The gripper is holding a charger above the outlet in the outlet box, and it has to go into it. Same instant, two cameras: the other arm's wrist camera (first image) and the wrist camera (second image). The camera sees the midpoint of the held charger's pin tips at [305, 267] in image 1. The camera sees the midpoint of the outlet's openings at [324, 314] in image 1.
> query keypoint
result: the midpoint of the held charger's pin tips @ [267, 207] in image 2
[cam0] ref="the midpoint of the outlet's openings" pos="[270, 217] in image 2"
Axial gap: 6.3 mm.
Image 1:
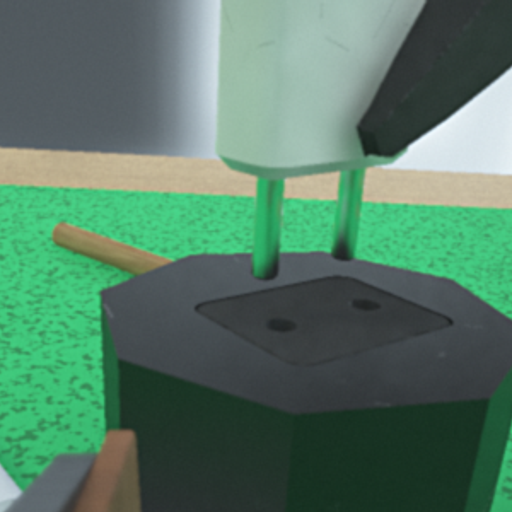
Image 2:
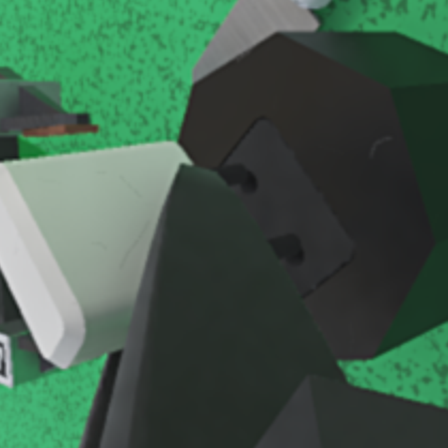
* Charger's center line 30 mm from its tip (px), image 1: [323, 74]
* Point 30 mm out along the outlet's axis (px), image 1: [344, 125]
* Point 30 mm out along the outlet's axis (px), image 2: [163, 243]
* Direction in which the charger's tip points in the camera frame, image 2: [0.81, -0.17, 0.57]
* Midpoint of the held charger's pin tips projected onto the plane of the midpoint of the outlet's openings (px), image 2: [287, 202]
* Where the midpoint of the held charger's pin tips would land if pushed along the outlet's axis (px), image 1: [302, 302]
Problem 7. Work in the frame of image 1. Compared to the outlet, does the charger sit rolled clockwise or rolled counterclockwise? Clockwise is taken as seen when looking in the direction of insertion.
Counterclockwise
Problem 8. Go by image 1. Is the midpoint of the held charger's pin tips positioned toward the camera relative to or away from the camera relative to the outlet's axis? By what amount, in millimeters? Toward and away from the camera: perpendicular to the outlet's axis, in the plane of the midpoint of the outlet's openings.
Away, 4.8 mm
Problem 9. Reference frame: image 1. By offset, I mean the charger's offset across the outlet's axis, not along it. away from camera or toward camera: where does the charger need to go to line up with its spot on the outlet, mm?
toward camera, 4.8 mm
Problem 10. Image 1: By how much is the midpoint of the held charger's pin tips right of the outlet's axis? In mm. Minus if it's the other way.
-4.0
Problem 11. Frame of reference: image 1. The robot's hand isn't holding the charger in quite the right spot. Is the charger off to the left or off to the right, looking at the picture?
It's off to the left.
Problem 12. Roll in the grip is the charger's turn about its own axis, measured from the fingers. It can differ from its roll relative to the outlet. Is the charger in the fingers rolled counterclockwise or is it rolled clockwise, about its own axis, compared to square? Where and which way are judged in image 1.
Clockwise
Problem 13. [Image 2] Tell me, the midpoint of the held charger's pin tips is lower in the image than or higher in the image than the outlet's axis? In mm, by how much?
Higher, 2.2 mm
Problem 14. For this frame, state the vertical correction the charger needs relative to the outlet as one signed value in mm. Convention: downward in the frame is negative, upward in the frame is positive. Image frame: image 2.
-2.2 mm
